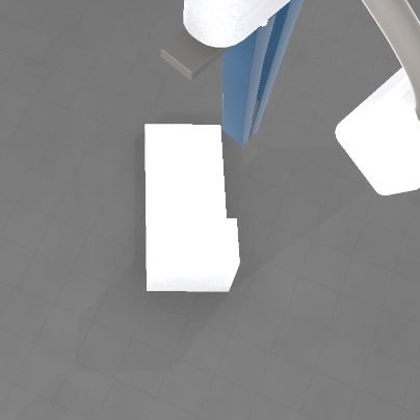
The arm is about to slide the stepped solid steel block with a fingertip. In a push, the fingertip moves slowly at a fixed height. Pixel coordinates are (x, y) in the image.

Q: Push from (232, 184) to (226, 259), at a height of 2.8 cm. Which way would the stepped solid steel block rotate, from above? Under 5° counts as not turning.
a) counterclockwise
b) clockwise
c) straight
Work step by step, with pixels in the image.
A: In the image, it goes mostly down.
The center of mass is at (187, 228). Projected to the push's height, it's at (188, 223).
The push's line passes right of the center of mass.
Pushing down, right of the center of mass, turns it clockwise.
Answer: b
